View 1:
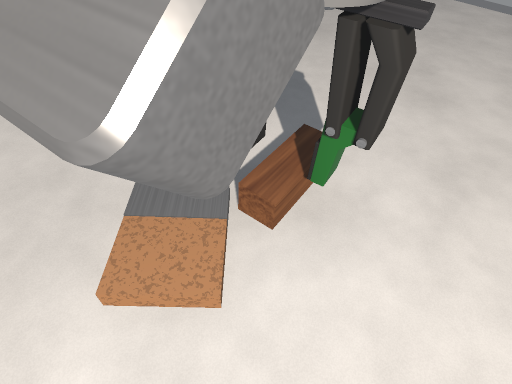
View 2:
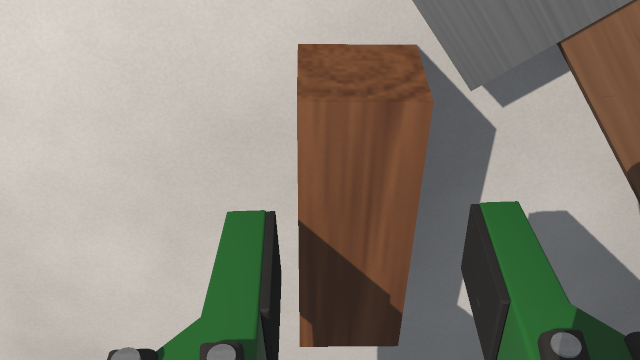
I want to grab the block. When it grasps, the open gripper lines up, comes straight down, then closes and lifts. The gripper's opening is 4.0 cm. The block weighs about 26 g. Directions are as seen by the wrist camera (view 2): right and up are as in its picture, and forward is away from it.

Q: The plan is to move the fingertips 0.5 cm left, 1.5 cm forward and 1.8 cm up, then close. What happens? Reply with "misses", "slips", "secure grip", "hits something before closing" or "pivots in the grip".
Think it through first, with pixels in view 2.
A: Open fingertips: [263, 162] and [430, 156]
Their height above the table: 0.3 cm
Way in: clear.
The fingers overlap it by 2.0 cm from their tips.
Width at the pads: 2.5 cm
Once gripped, the pads press on it head-on.
Weight: about 26 g
Center of mass: [352, 209], 0.8 cm horizontally from the middle of where it's gripped
The pads can hold that.
Answer: secure grip
